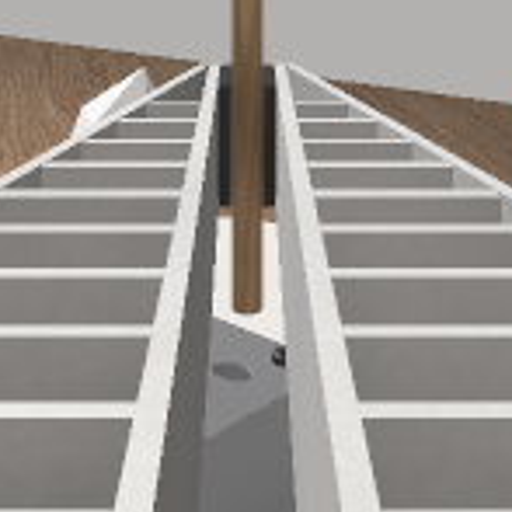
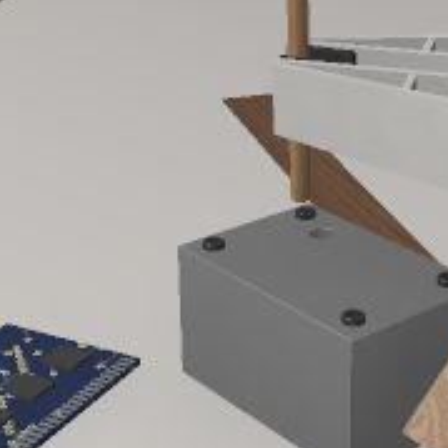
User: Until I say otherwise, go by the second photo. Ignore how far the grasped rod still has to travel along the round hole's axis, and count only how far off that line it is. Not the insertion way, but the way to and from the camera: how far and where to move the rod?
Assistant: 2 mm closer to the camera
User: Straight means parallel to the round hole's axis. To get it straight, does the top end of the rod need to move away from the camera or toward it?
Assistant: Away
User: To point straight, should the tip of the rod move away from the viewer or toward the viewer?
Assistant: toward
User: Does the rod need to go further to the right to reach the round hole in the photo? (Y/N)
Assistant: Y
